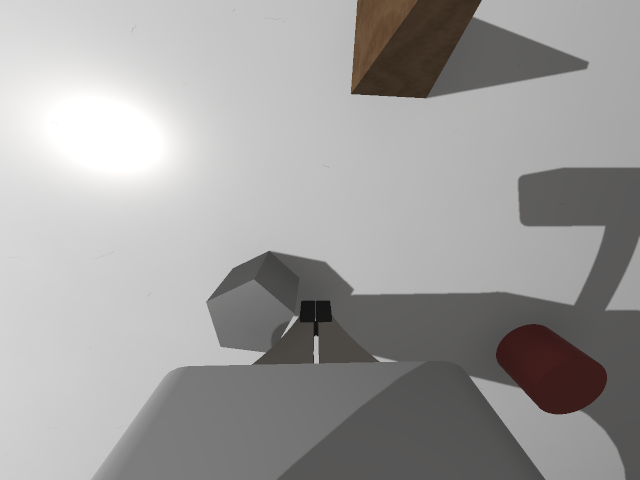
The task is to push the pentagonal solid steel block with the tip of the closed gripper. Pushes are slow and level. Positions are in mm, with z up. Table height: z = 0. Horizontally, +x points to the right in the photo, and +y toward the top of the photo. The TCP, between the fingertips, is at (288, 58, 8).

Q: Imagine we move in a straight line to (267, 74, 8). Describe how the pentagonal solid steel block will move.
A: It slides, and turns counterclockwise by about 20° (seen from above).
